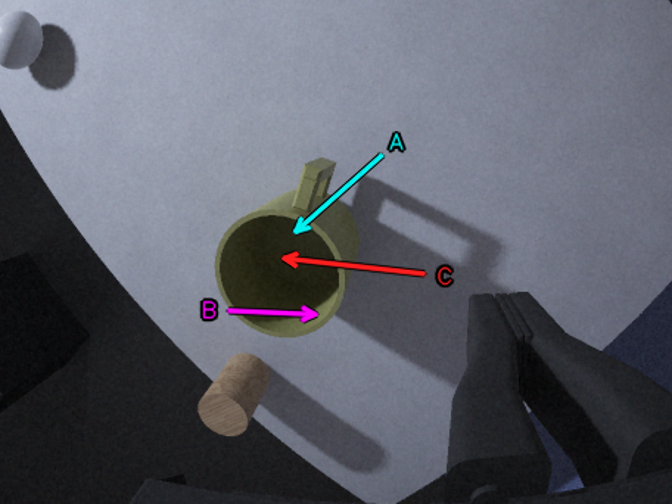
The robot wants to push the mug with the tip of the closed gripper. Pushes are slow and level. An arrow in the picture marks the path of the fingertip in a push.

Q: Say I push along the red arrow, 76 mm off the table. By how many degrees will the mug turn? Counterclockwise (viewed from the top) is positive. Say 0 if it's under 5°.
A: 0

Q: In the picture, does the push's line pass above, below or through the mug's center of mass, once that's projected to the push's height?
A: Through it

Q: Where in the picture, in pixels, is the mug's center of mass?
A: (298, 245)

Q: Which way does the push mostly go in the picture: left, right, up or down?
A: left

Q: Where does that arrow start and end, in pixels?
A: From (423, 273) to (284, 258)
